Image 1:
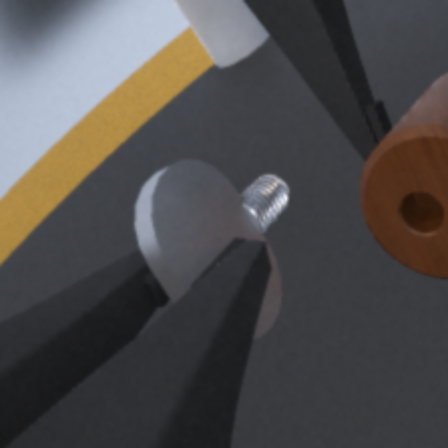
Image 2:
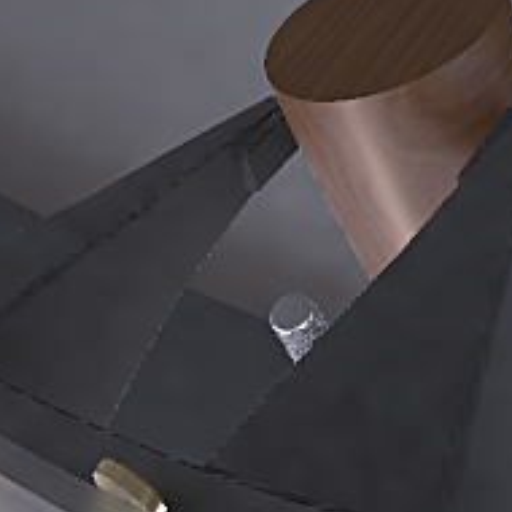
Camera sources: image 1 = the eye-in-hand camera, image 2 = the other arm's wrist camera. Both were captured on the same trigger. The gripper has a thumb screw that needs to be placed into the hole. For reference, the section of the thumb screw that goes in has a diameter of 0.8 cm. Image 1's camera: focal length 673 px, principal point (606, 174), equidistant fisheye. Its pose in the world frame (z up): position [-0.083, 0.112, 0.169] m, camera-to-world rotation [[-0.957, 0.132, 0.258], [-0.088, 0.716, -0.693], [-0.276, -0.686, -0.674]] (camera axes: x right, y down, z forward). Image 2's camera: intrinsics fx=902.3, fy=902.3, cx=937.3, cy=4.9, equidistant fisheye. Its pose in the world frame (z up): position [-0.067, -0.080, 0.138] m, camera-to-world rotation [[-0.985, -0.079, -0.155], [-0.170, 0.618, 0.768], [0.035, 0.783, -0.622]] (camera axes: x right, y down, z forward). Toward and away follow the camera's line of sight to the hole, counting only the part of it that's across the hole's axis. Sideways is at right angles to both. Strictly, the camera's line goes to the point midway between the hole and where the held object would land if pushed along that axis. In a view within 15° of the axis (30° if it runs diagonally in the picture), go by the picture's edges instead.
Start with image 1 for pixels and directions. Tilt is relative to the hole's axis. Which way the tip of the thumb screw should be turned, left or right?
It should be turned to the left.
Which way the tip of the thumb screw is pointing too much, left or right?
It points too much to the right.
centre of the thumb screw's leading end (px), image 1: (274, 192)
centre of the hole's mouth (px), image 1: (421, 214)
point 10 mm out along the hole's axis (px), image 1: (405, 242)
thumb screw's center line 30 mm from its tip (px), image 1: (184, 279)
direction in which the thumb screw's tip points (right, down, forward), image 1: [0.07, -0.42, 0.91]
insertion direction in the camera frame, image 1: [0.03, -0.42, 0.91]
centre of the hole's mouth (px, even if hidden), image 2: (456, 249)
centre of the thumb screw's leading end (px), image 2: (291, 310)
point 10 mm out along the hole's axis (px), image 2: (479, 295)
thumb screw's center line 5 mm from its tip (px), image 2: (304, 332)
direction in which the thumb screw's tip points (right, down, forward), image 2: [0.03, -0.85, -0.52]
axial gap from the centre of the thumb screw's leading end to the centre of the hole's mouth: 2.6 mm
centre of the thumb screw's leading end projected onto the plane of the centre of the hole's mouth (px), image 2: (283, 298)
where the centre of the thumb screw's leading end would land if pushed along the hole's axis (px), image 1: (280, 186)
